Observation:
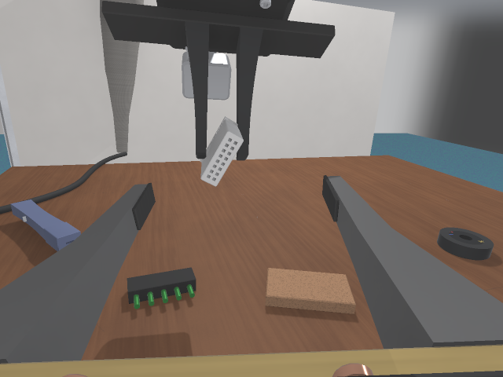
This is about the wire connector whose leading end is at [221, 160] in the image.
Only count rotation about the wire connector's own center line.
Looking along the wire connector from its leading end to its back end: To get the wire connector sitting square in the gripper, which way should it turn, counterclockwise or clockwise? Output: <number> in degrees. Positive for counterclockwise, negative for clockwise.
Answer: +27
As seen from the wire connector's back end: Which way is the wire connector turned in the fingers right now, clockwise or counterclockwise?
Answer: counterclockwise
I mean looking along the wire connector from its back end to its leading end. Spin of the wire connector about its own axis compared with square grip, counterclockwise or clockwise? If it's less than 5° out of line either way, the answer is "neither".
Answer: counterclockwise
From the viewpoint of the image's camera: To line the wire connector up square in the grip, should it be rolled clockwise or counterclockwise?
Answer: counterclockwise
